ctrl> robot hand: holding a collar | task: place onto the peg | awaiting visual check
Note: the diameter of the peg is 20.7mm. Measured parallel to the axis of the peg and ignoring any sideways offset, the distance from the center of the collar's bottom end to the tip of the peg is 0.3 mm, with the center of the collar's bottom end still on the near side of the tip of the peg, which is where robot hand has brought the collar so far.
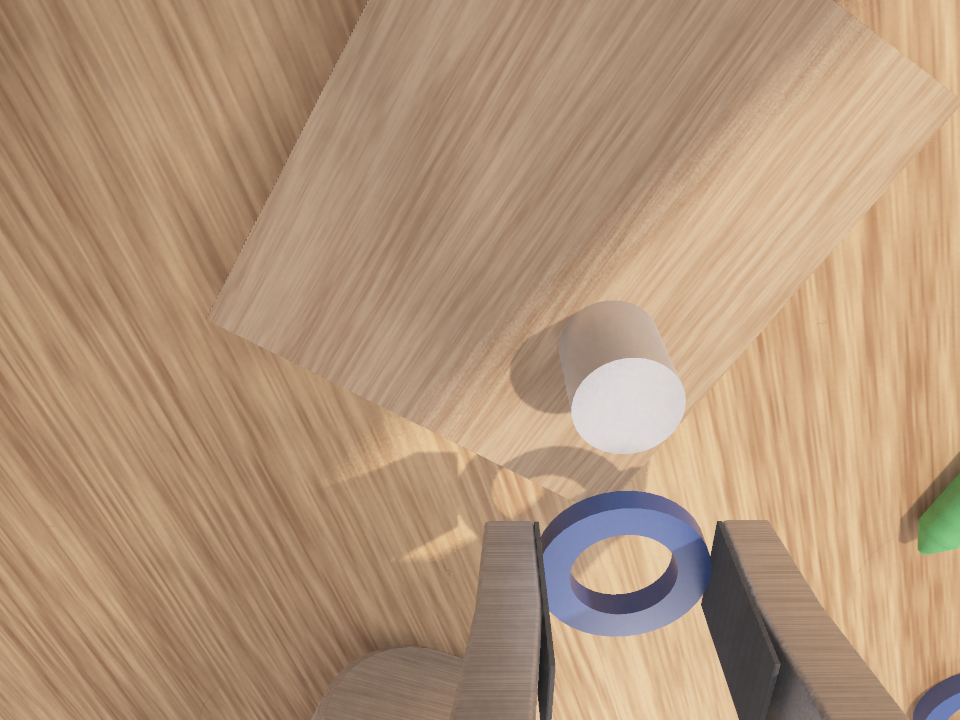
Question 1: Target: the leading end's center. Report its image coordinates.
[619, 556]

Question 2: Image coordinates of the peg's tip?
[628, 407]

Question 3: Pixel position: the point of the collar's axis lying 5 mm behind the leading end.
[623, 574]

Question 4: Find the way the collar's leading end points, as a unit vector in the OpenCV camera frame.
[-0.01, -0.50, 0.87]

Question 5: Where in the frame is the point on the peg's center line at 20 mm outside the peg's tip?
[650, 475]

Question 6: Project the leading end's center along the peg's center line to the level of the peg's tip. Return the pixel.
[619, 555]

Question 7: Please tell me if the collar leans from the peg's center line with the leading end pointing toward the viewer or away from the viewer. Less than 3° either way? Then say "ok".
ok

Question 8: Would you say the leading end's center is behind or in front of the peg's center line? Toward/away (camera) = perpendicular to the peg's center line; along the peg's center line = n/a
Behind

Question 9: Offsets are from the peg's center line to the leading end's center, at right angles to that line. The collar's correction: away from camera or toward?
Toward the camera.
